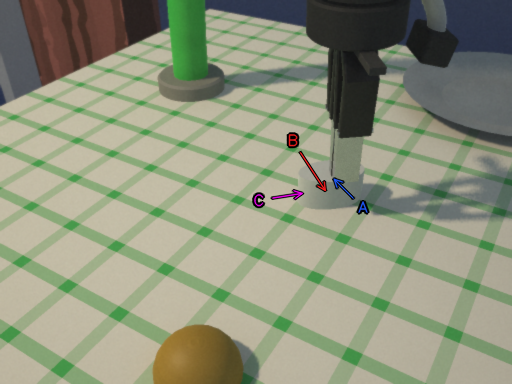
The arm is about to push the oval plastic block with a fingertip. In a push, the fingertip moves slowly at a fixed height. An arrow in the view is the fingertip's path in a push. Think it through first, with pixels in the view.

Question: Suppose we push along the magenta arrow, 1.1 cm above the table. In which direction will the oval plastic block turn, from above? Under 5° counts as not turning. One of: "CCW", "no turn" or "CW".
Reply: Center of mass: [330, 184]
Path: [272, 198] to [302, 193]
The line of the push goes through the center of mass.
That leaves almost no lever to turn it.
Answer: no turn
